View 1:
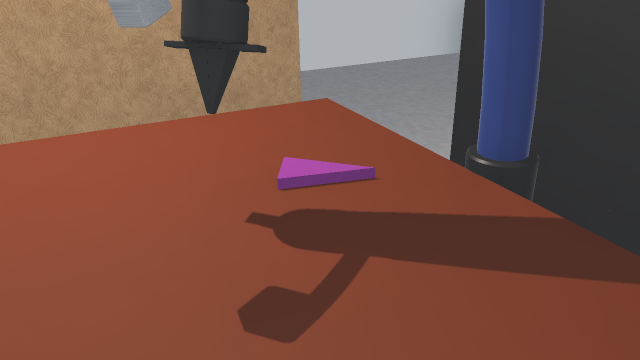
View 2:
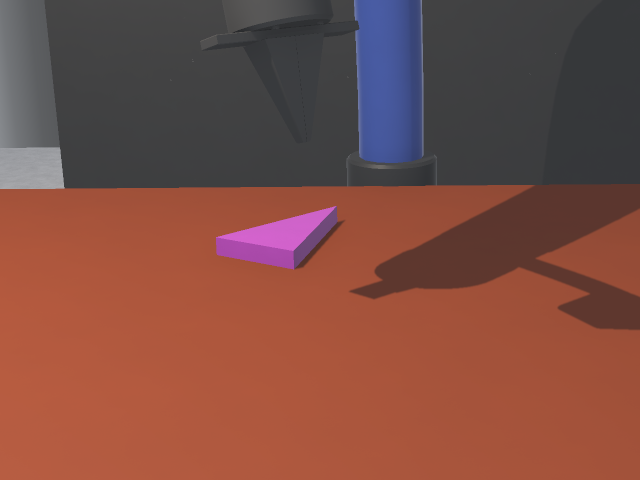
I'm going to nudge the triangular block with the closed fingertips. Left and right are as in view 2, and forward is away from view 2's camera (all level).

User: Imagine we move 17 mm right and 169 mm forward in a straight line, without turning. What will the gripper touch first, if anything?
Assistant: Nothing
